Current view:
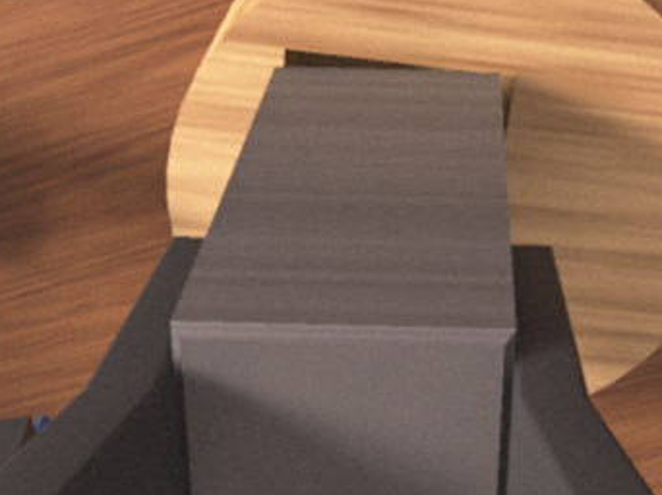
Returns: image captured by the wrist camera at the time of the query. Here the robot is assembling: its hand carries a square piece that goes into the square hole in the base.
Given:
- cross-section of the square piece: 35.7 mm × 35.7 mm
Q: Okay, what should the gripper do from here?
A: Turn the square piece 6.4 degrees clockwise, as seen from its rear end. Then guide it straight in.
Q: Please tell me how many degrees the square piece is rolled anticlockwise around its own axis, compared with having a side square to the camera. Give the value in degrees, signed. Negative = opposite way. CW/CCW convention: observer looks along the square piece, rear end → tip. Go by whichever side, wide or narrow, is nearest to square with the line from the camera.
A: 6.9
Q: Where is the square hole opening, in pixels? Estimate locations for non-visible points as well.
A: (387, 163)
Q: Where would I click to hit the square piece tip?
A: (387, 164)
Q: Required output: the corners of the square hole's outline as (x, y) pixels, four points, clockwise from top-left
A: (284, 48), (516, 76), (482, 269), (266, 245)
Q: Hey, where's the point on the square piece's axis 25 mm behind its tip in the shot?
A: (375, 253)
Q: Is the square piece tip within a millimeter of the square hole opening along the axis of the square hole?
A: Yes
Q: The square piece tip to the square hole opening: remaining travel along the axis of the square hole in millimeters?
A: 0.5 mm
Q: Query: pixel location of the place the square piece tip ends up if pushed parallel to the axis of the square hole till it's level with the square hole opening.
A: (388, 162)
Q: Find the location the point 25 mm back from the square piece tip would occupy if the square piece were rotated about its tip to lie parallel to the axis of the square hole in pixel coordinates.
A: (377, 254)
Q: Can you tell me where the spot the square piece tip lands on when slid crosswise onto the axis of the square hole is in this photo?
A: (387, 165)
